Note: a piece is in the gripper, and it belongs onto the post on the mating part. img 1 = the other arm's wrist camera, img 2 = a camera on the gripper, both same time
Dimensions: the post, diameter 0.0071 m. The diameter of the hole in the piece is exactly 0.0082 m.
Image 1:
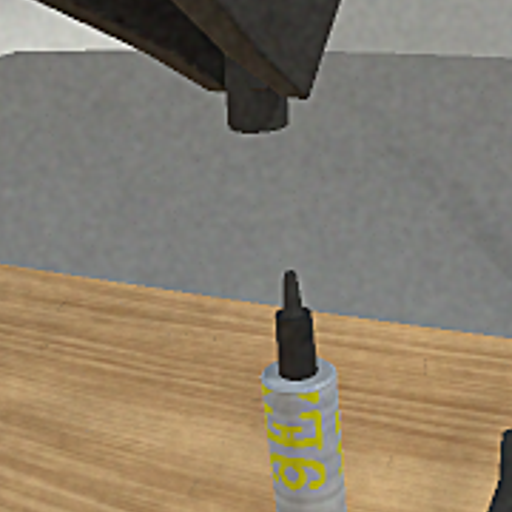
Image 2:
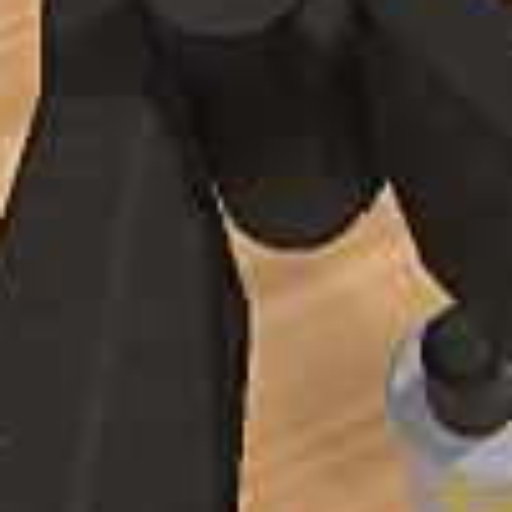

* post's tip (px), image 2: (456, 319)
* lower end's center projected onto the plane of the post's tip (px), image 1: (269, 255)
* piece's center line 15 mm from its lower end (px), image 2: (267, 96)
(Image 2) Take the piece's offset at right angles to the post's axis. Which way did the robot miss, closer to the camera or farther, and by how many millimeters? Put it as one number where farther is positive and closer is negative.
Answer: +4.1 mm
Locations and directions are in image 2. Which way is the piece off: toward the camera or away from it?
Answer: Away from the camera, 4.1 mm.
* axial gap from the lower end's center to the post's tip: 0.0237 m
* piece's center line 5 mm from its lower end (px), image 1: (256, 97)
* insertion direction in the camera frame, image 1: [0.02, 0.93, 0.36]
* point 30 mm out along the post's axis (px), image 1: (277, 99)
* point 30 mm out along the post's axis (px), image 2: (427, 177)
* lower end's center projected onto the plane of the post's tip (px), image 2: (327, 289)
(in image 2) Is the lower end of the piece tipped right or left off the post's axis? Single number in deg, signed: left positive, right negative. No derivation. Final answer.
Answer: 0.0
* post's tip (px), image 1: (290, 273)
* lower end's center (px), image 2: (293, 178)
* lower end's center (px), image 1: (258, 126)
